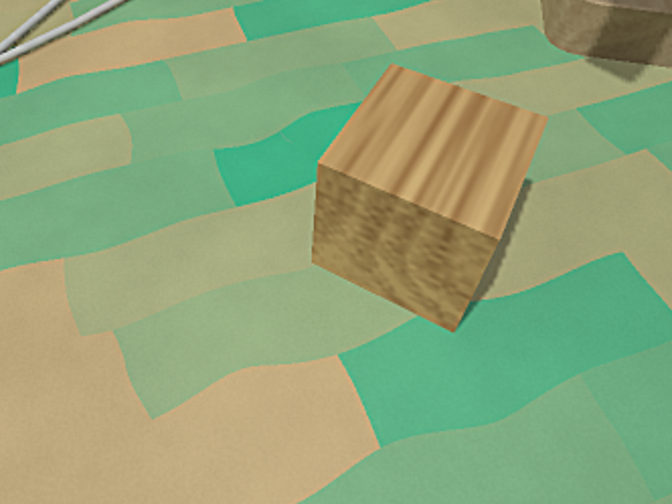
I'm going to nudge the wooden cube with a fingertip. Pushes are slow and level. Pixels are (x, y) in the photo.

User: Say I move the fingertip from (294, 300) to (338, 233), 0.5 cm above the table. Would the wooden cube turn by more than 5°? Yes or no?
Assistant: Yes
